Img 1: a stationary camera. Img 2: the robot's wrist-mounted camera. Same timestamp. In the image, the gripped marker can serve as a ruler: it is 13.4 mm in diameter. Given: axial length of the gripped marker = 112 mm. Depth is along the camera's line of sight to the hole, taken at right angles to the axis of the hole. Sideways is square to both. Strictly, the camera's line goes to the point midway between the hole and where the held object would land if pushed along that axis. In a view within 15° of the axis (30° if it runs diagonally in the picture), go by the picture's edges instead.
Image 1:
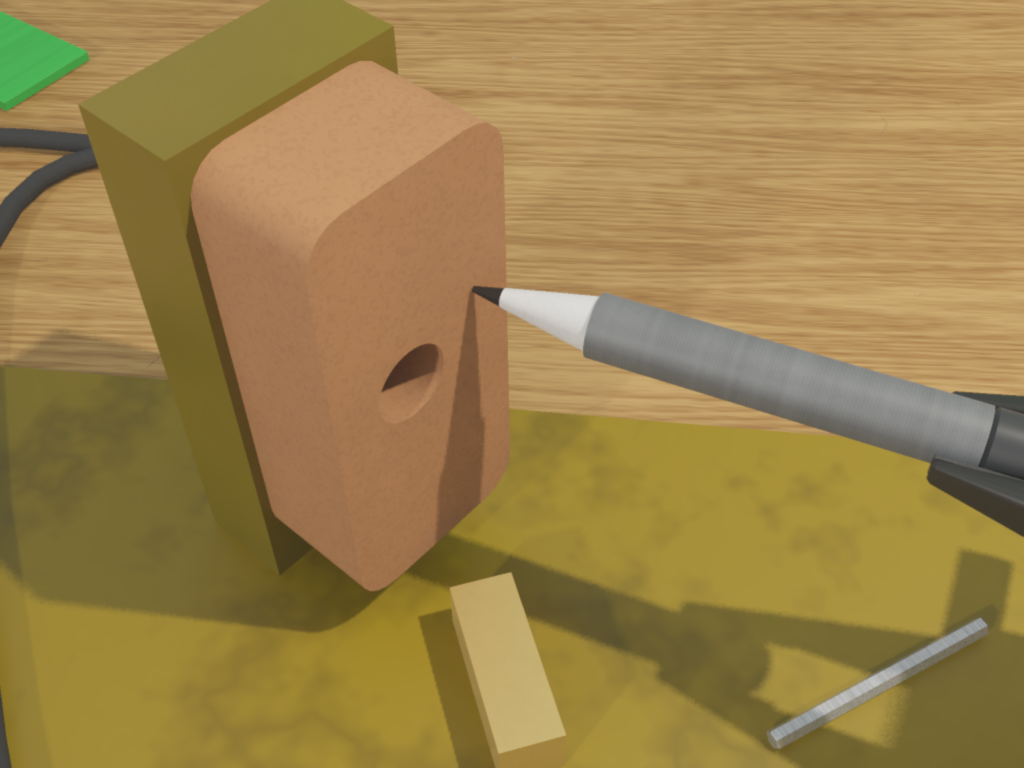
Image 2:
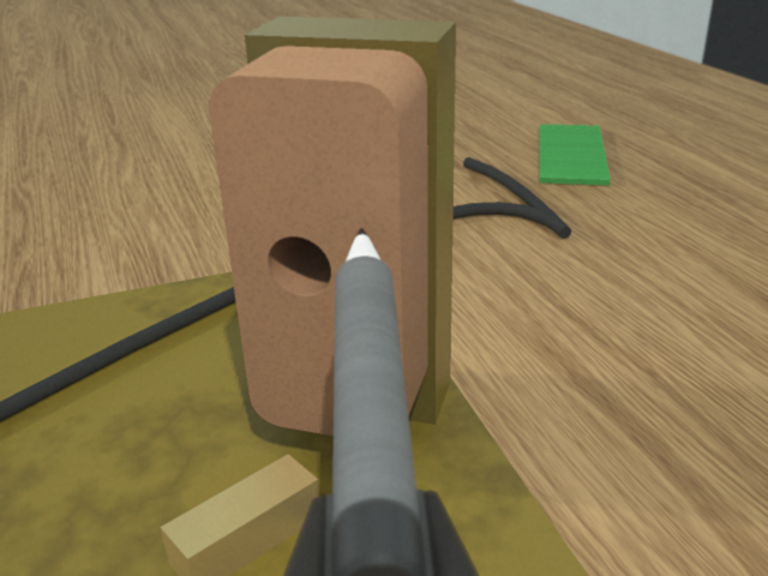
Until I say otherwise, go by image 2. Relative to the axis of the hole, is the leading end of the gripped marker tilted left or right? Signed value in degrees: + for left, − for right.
15.6
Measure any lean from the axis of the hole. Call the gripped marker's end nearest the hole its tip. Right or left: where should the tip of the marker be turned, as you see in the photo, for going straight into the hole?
right
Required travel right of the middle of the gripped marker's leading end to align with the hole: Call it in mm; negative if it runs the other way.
-7.6
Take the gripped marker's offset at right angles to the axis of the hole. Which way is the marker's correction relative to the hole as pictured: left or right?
Left
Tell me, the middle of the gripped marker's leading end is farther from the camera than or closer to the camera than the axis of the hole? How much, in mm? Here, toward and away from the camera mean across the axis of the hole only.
21.6 mm closer
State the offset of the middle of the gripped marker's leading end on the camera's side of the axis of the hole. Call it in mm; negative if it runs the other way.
21.6
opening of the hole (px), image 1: [411, 383]
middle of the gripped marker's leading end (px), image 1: [473, 288]
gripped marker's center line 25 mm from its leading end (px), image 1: [589, 323]
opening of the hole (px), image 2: [299, 266]
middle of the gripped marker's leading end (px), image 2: [361, 230]
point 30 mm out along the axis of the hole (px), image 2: [254, 324]
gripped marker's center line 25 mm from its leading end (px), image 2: [364, 278]
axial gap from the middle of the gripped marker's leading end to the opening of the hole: 0.4 mm
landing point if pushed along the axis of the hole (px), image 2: [362, 229]
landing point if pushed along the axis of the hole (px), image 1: [472, 288]
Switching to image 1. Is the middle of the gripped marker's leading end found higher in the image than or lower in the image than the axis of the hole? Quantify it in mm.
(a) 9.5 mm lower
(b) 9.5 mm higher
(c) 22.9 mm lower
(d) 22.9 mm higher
d
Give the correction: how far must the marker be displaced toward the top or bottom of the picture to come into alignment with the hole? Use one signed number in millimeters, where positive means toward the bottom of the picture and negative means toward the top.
+22.9 mm
